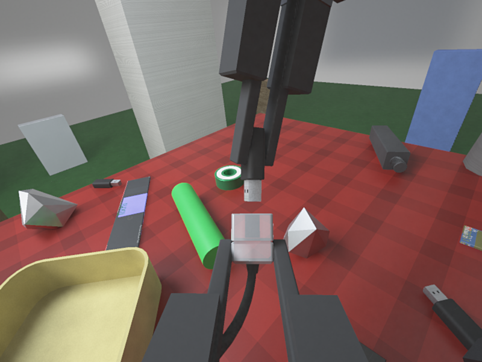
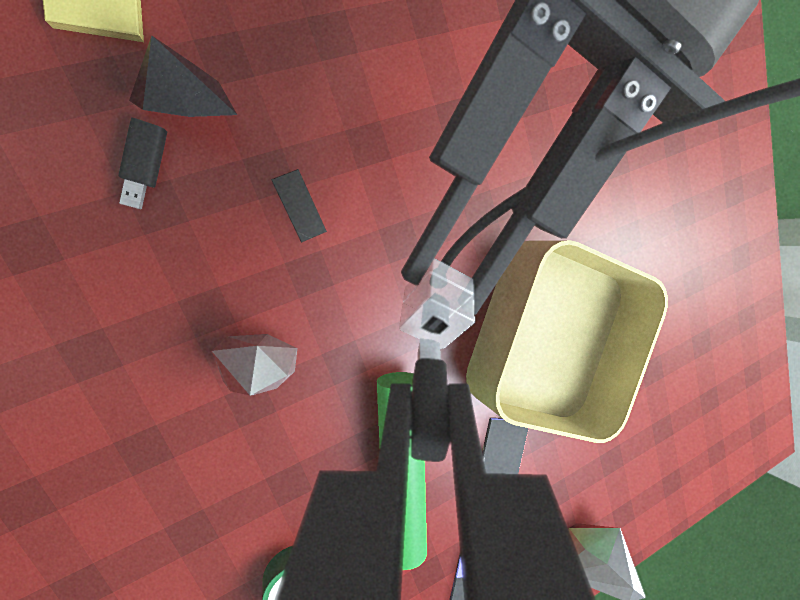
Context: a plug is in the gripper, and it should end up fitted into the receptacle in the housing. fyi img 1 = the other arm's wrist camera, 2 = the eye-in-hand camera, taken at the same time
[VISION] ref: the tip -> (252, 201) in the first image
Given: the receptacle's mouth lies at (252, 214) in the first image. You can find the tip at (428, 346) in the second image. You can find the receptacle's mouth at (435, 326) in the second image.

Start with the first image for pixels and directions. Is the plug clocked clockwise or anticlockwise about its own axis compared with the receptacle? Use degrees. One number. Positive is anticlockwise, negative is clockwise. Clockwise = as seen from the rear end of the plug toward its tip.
25
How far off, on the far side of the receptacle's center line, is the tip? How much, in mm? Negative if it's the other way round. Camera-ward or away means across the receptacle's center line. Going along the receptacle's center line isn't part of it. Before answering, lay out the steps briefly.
The first image: tip at (252, 201), receptacle at (252, 214)
The second image: tip at (428, 346), receptacle at (435, 326)
Let g be the gap along the axis, d the offset away from the first image's camera, and s the offset to the right in the first image
s ≈ 0.1 mm
In the first image it looks 7.4 mm out along the axis: 1.0 g - 0.04 d = 7.4
In the second image it looks 7.7 mm out along the axis: 0.76 g + 0.56 d - 0.34 s = 7.7
Solving: g = 7.5 mm, d = 3.6 mm
Answer: 3.6
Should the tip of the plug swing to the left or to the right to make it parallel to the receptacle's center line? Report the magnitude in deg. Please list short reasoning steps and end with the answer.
Tip at (252, 201)
30 mm back along its center line: (252, 148)
If it were straight, that would be at (251, 150)
The difference has a component of 0.8 px to the right
At about 1.74 px/mm, that's 0.8 / 1.74 = 0.5 mm
Its rear end leans asin(0.5 / 30) = 1° that way, so its tip points to the left
Answer: right, 1°
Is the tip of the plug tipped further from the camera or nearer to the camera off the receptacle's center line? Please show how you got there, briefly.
Tip at (252, 201)
30 mm back along its center line: (252, 148)
If it were straight, that would be at (251, 150)
The difference has a component of 2.5 px nearer to the camera
At about 0.55 px/mm, that's 2.5 / 0.55 = 4.5 mm
Its rear end leans asin(4.5 / 30) = 9° that way, so its tip points further from the camera
Answer: further
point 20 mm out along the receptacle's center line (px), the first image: (251, 178)
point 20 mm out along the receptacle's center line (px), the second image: (432, 371)
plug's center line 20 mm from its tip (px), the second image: (429, 390)
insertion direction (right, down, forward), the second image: [0.11, -0.71, 0.69]
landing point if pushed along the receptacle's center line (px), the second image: (429, 331)
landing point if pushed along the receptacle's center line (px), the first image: (252, 214)
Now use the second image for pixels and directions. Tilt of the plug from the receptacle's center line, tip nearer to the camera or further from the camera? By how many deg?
further, 8°
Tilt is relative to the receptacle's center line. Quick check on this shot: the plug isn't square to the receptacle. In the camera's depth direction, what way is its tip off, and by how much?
Away from the camera, 8°
